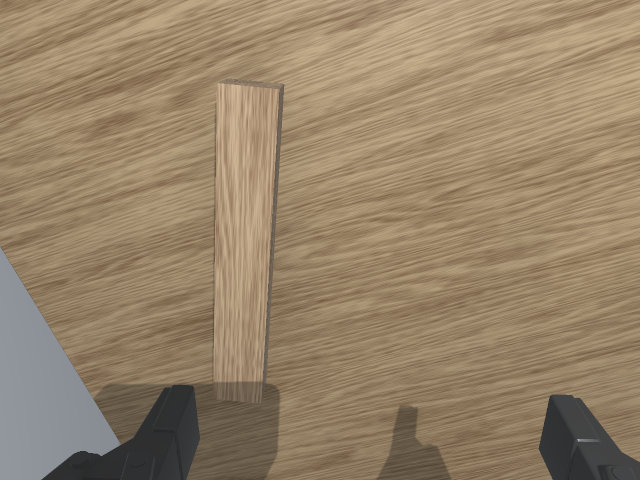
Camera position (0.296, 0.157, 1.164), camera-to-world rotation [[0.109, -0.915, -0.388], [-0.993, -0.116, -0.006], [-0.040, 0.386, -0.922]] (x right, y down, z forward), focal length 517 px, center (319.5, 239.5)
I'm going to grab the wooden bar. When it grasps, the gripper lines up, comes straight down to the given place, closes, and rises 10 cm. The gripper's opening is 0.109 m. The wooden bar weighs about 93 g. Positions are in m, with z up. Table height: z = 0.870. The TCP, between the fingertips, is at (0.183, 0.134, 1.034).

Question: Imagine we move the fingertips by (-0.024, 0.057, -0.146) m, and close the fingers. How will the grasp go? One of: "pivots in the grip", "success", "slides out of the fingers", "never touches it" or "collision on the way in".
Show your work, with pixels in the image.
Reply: Open fingertips: (164, 264) and (347, 267)
Their height above the table: 0.018 m
Way in: clear.
The fingers overlap it by 0.006 m from their tips.
Width at the pads: 0.031 m
Once gripped, the pads press on it head-on.
Weight: about 93 g
Center of mass: (245, 255), 0.004 m horizontally from the middle of where it's gripped
The pads can hold that.
Answer: success

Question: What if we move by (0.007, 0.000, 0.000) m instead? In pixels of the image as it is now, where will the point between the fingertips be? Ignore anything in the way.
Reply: (371, 398)

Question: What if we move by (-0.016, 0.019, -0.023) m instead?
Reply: (308, 400)

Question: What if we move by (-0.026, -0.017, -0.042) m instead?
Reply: (394, 399)

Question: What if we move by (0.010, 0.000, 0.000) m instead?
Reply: (372, 392)

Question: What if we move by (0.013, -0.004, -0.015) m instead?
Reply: (382, 357)

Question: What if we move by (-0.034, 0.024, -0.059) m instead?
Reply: (297, 379)

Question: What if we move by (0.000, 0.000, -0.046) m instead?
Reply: (363, 336)
